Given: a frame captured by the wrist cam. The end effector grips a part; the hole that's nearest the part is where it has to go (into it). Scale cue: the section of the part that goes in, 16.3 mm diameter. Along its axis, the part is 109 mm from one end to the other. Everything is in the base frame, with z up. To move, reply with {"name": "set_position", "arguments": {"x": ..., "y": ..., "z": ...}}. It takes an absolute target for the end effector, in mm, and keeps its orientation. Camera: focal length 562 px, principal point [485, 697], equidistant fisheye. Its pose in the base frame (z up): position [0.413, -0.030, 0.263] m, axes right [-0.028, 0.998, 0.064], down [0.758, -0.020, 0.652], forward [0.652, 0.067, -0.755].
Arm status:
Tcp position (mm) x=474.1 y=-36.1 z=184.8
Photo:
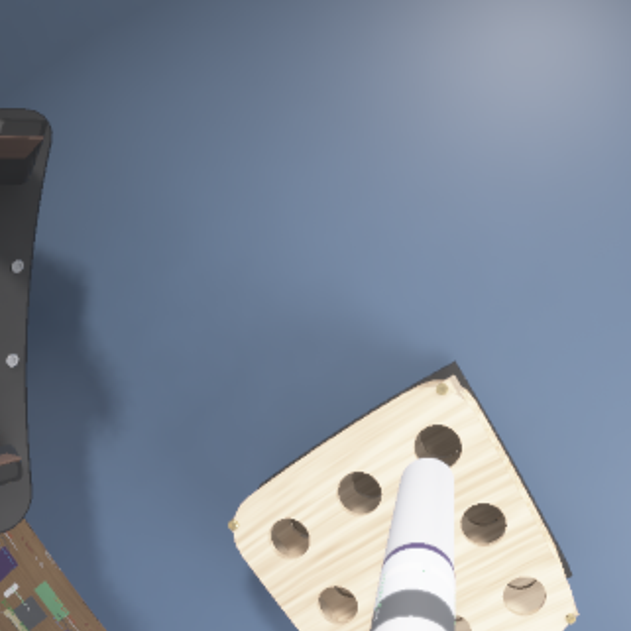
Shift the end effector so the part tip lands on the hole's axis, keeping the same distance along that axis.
{"name": "set_position", "arguments": {"x": 470.0, "y": -35.6, "z": 184.4}}
